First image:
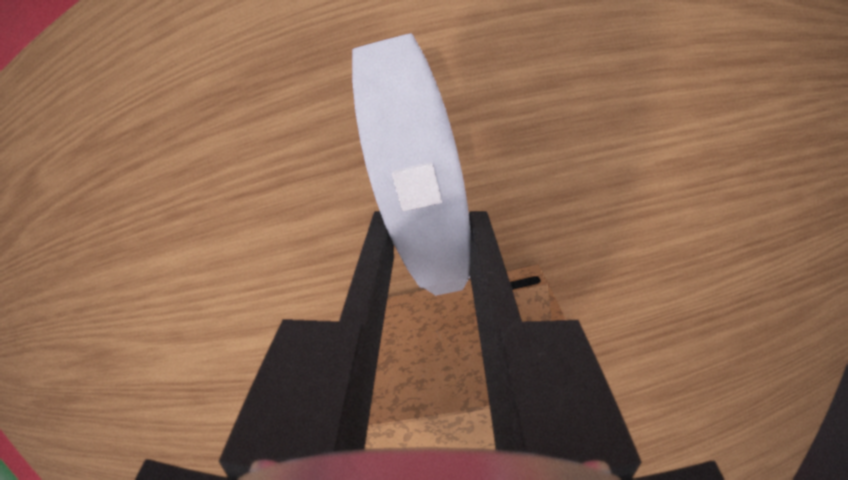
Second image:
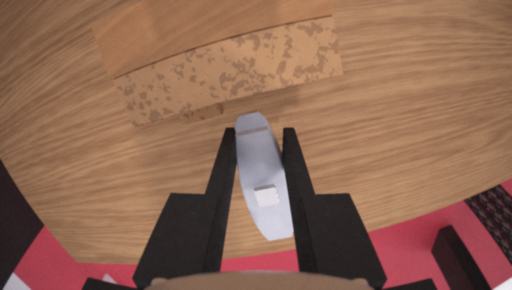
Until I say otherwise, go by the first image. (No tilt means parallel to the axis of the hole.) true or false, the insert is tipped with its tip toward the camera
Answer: false
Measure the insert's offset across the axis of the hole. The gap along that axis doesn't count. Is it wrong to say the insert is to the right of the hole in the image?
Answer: Yes
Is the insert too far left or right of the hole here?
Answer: left
